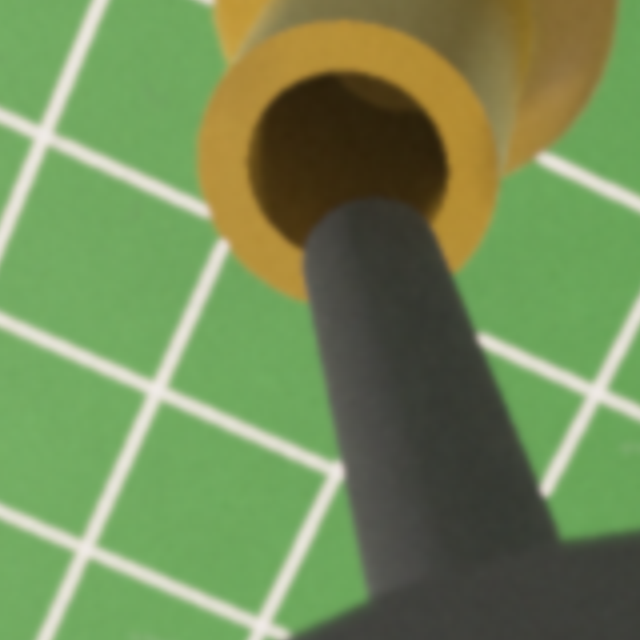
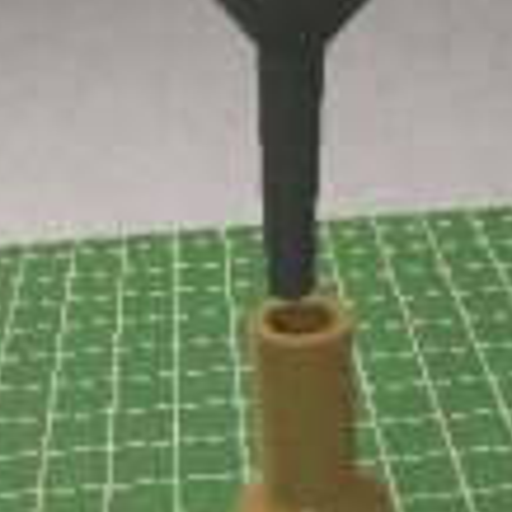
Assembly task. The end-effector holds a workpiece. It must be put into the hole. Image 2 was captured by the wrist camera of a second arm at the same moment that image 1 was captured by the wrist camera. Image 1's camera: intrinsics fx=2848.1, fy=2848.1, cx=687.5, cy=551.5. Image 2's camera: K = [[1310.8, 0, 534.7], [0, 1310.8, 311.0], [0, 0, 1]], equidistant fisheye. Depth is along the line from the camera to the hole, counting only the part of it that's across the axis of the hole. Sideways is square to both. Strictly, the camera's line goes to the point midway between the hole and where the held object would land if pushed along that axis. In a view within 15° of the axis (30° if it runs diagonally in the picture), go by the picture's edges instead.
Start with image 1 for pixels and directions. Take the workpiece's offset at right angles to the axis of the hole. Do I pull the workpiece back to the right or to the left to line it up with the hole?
left

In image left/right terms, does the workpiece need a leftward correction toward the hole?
Yes

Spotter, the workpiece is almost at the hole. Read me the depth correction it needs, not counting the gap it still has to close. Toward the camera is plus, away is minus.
+1.9 mm

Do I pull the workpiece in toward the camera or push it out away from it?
Pull it in toward the camera, 1.9 mm.
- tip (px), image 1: x=372, y=263
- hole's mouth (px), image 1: x=348, y=168
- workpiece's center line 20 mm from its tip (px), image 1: x=423, y=429
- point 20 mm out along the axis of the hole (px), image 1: x=301, y=288
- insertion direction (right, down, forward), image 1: [0.01, -0.43, 0.90]
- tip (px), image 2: x=290, y=284
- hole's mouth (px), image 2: x=301, y=318
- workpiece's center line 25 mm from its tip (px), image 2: x=290, y=156
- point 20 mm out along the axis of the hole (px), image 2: x=295, y=207
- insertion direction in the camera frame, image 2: [-0.03, 0.88, 0.47]
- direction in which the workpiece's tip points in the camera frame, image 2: [-0.12, 0.74, 0.66]
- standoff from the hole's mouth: 8.0 mm
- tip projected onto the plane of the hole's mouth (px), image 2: x=292, y=328
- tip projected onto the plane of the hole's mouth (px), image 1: x=387, y=216
